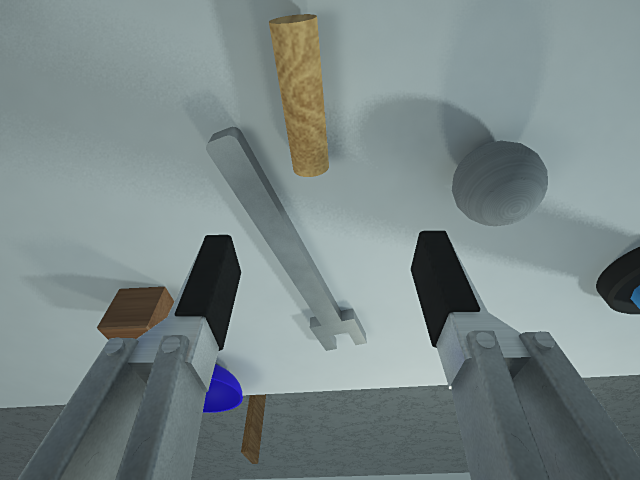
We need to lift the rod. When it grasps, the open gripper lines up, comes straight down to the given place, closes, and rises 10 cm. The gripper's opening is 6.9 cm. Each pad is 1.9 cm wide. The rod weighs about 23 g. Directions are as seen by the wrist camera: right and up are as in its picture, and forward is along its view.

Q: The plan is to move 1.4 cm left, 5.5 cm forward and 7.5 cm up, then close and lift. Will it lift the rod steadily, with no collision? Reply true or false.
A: false
